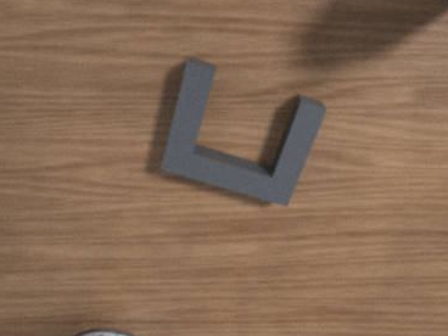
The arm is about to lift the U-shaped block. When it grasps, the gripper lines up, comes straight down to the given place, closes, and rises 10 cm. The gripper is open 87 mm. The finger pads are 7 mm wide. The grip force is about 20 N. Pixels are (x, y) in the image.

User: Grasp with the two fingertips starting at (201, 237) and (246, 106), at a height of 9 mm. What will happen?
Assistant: It's held firmly, and lifts cleanly.
